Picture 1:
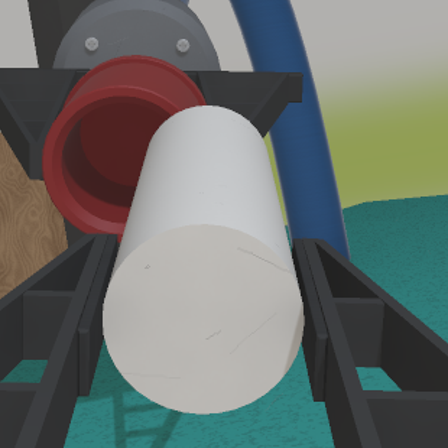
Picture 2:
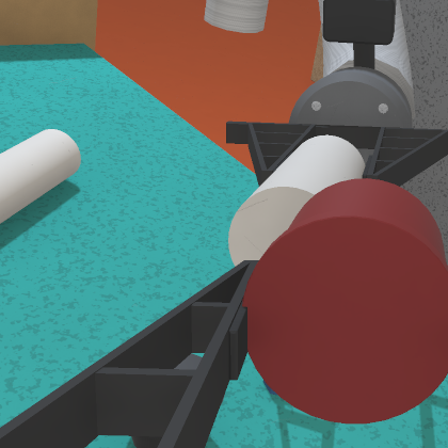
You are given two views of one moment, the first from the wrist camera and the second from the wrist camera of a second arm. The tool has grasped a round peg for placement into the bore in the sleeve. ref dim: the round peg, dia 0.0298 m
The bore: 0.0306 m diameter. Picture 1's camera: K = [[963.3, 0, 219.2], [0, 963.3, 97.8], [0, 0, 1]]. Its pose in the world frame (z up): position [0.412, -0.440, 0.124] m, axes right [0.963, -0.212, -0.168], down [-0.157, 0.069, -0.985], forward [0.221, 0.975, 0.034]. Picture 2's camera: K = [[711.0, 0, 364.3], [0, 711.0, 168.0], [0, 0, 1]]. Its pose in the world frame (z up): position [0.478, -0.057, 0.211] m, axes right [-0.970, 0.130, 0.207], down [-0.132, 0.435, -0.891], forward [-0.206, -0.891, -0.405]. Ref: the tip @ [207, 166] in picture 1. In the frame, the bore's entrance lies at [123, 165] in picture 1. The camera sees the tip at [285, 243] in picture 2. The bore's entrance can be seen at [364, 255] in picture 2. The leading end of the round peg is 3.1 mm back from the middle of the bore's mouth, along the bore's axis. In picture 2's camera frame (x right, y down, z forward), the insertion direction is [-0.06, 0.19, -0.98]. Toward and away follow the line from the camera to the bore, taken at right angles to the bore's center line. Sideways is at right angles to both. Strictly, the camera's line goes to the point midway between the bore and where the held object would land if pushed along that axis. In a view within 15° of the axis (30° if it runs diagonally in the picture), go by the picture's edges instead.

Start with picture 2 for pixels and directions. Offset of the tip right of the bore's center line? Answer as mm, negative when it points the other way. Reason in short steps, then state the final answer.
Tip at [285, 243], bore at [364, 255]
Gap along the axis ≈ 3.1 mm
Pushed straight in, it lands at [283, 247]
Its miss has a component of 78.4 px left
Scale that way ≈ 3.99 px/mm
Offset = 78.4 / 3.99 = 19.6 mm
So: -19.6
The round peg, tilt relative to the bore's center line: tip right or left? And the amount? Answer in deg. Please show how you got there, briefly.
Tip at [285, 243]
50 mm back along its center line: [312, 198]
If it were straight, that would be at [312, 198]
The difference has a component of 0.0 px left
At about 3.08 px/mm, that's 0.0 / 3.08 = 0.0 mm
Its rear end leans asin(0.0 / 50) = 0° that way
So: 0 degrees
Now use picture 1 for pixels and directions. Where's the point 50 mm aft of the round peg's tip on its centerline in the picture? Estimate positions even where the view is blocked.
[205, 233]
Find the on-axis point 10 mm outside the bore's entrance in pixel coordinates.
[119, 176]
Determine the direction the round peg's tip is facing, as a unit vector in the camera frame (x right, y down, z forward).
[-0.01, -0.18, 0.98]
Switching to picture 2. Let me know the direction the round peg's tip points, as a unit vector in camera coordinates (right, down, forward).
[-0.06, 0.19, -0.98]
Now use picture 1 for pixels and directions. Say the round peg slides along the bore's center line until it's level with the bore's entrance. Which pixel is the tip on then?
[207, 163]
